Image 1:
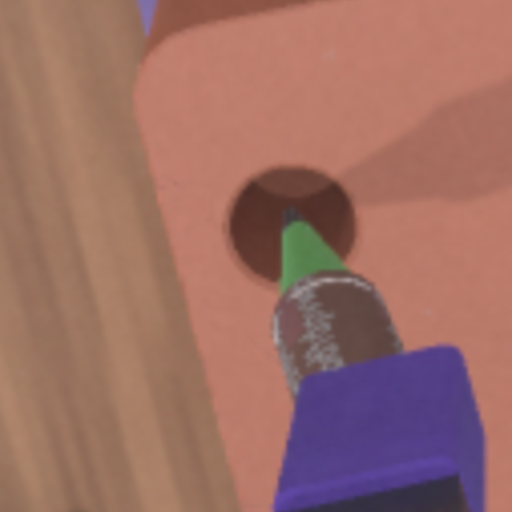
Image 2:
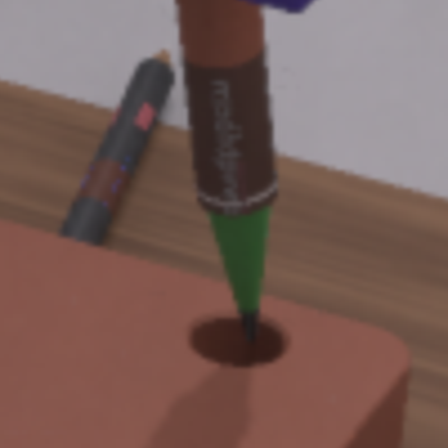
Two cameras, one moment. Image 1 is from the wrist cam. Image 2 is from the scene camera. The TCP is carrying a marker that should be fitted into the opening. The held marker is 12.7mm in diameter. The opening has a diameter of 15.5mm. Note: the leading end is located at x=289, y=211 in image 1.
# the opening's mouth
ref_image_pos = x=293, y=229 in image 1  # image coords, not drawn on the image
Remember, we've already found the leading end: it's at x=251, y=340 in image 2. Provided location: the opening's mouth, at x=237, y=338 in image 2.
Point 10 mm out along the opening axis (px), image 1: x=293, y=260
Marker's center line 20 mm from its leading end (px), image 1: x=316, y=284
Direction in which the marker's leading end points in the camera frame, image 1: [-0.20, -0.47, 0.86]
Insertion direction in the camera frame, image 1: [-0.05, -0.41, 0.91]
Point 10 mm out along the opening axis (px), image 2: x=242, y=285
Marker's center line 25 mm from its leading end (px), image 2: x=239, y=214
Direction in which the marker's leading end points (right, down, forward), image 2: [0.16, 0.80, 0.58]
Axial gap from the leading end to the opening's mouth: 0.3 mm
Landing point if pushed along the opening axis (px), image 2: x=251, y=342
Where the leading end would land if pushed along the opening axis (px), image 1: x=289, y=210
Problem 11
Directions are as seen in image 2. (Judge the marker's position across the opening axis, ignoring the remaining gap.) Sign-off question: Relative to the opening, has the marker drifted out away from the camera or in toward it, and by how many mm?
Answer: In toward the camera, 1.0 mm
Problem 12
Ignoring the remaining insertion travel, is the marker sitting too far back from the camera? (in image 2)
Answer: No.
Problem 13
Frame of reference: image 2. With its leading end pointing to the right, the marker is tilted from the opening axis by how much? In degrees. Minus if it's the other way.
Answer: +8.0
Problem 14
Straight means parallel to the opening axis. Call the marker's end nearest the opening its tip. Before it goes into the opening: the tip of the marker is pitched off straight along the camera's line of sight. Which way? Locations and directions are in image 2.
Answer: Away from the lens
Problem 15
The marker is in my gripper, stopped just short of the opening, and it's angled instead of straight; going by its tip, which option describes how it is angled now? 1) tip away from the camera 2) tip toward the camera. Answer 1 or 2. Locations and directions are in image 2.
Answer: 1
